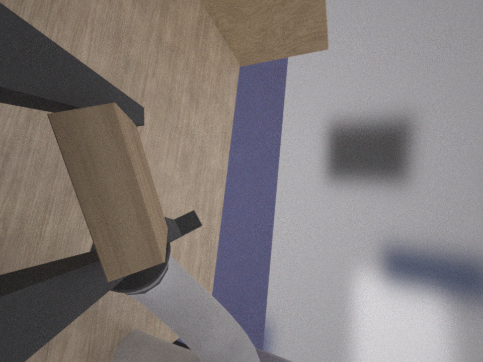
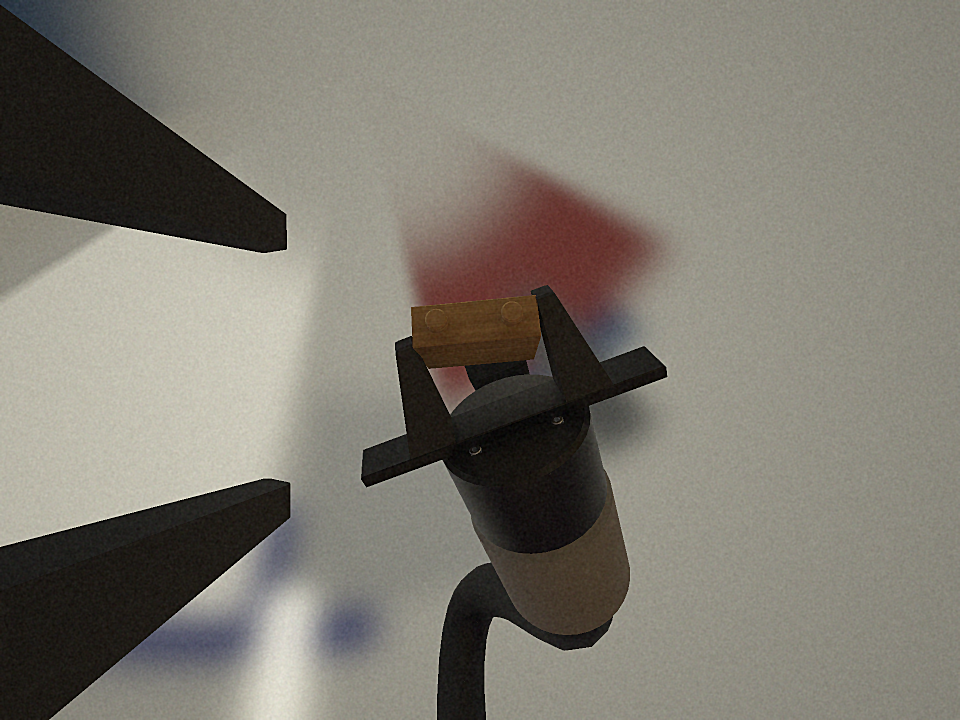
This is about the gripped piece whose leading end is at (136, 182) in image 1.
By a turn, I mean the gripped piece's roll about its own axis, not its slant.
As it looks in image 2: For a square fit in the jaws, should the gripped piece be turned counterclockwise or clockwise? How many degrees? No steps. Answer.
counterclockwise, 15.0°

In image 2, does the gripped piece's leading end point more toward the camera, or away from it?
toward

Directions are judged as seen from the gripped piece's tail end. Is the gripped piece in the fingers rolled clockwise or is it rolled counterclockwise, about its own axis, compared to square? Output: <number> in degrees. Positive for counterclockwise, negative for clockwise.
+15.0

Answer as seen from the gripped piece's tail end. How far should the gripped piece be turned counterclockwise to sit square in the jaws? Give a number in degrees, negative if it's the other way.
-15.0

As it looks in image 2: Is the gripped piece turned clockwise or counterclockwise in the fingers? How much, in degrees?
clockwise, 15.0°
